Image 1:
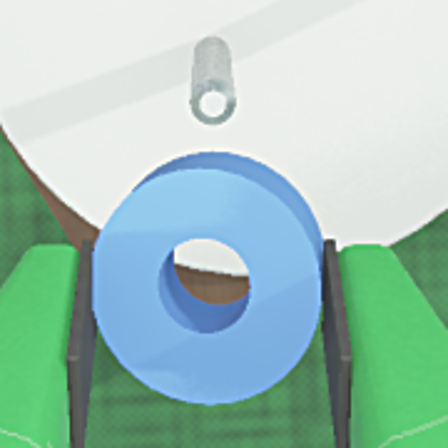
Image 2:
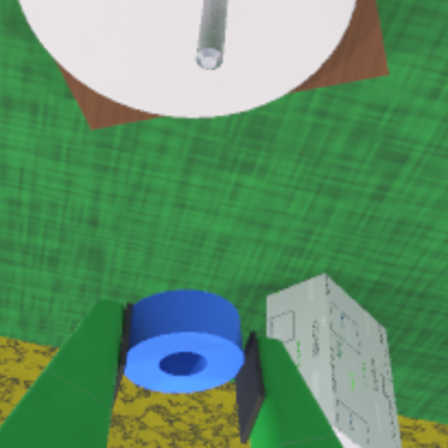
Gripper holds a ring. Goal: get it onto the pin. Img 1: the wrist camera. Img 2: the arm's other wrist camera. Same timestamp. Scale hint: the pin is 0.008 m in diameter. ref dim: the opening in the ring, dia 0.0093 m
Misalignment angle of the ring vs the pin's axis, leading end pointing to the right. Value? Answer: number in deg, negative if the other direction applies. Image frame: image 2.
-8

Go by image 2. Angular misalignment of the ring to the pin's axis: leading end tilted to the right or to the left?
Left

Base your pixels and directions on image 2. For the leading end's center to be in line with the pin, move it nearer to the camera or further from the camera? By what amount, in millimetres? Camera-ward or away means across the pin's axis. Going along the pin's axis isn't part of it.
Further, 1 mm

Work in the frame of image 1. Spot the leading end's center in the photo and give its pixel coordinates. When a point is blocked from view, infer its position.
[217, 260]

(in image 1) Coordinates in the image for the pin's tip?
[213, 104]

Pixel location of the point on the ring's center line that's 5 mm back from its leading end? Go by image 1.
[210, 274]

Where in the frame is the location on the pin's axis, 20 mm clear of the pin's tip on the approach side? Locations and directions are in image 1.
[213, 126]

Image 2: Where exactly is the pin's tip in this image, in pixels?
[208, 62]

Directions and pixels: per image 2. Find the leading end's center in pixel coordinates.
[181, 321]

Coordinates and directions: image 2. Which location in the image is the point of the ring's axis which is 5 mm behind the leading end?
[182, 344]

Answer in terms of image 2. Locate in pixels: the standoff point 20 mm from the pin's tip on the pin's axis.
[204, 106]

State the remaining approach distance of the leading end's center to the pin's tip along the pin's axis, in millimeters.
88 mm

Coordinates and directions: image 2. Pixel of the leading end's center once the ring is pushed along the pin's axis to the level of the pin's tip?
[210, 59]

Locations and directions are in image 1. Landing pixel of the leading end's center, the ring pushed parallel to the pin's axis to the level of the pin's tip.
[213, 111]

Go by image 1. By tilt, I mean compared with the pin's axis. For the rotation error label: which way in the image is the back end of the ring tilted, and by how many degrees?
Left, 9°

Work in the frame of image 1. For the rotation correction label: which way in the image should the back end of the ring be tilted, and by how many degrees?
Right, 9°
